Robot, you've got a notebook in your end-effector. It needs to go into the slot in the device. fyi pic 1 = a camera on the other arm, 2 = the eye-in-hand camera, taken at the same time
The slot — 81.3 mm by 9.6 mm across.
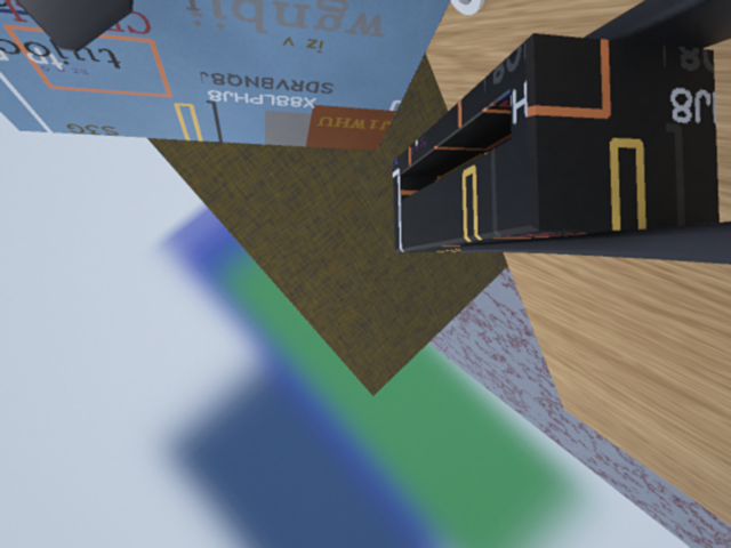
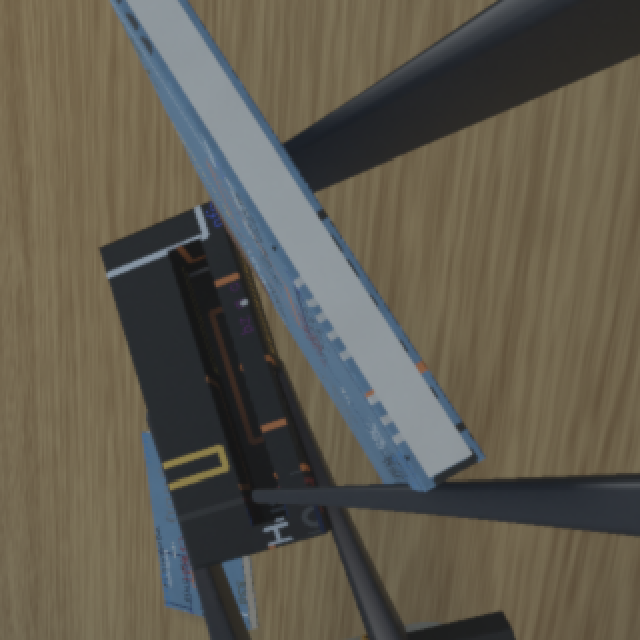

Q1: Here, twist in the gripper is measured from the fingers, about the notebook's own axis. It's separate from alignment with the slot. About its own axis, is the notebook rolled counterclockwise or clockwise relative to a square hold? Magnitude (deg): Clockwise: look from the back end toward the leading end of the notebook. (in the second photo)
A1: 27 degrees counterclockwise
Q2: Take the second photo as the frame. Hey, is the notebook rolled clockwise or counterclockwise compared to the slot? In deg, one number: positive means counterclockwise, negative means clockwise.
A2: 13
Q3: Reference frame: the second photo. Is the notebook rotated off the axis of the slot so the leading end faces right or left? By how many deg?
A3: 1 degree left
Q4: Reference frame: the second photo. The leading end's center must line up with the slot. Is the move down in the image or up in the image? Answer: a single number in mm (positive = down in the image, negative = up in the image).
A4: 6.3
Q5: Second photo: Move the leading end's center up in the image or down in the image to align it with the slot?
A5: down
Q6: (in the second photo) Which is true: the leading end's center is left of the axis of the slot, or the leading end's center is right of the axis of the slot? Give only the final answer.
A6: right
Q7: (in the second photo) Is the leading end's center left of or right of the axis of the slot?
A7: right
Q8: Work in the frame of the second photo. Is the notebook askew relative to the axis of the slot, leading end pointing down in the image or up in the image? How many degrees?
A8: 1 degree up
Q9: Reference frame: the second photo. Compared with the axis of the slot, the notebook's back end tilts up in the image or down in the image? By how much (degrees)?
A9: 1 degree down
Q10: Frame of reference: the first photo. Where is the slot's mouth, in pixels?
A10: (437, 162)
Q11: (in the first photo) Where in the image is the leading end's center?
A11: (409, 72)
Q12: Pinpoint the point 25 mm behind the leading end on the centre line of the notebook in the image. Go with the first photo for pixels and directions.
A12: (322, 64)
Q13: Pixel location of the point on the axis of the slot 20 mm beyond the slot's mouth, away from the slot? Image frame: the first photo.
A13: (370, 161)
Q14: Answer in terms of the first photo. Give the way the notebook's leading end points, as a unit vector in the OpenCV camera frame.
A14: [0.98, 0.00, 0.22]
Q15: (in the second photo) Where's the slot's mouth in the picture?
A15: (225, 378)
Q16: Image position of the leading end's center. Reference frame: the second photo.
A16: (315, 345)
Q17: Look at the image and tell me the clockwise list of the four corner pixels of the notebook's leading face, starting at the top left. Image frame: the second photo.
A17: (226, 229), (248, 213), (411, 471), (385, 486)
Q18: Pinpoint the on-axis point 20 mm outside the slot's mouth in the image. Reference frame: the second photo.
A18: (211, 367)
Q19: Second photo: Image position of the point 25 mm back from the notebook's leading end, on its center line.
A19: (309, 327)
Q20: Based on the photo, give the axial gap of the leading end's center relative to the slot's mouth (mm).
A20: 8.2
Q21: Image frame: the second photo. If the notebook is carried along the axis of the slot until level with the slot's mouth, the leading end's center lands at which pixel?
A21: (317, 351)
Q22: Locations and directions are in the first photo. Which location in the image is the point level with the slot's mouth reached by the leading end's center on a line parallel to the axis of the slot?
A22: (436, 74)
